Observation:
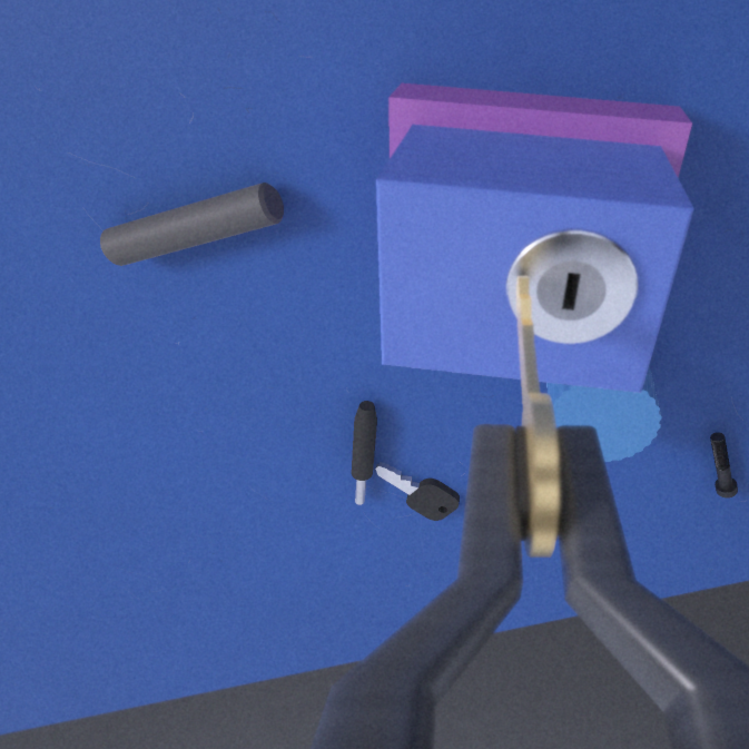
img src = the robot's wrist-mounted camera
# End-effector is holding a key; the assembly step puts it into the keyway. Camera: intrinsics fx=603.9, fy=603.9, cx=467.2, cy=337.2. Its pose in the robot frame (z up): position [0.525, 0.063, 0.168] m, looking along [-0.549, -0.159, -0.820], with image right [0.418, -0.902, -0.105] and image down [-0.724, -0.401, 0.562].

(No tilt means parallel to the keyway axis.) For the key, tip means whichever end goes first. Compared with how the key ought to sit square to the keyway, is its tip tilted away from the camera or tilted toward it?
Toward it

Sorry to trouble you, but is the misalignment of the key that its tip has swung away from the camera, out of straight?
No

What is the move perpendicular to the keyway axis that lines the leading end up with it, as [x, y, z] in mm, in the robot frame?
[1.8, -10.5, 0.0]

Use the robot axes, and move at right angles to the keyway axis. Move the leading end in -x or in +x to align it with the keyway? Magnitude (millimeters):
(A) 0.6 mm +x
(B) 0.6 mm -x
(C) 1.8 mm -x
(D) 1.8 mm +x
D

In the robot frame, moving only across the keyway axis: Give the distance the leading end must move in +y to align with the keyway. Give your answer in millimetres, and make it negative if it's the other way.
-10.5

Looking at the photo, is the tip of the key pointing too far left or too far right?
It's pointing too far left.

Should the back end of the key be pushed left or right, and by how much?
Left, 4.4°

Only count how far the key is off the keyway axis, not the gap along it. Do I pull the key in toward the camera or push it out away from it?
Push it out away from the camera, 3.5 mm.

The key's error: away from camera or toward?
Toward the camera.

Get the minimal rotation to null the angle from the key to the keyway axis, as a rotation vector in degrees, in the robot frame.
[-9, 8, 0]
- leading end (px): (521, 280)
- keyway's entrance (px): (571, 291)
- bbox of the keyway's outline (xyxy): [561, 272, 580, 310]
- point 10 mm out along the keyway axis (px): (572, 317)
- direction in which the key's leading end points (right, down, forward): [0.01, -0.71, 0.70]
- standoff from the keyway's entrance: 1.4 mm
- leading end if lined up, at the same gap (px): (571, 294)
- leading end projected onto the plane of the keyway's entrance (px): (522, 277)
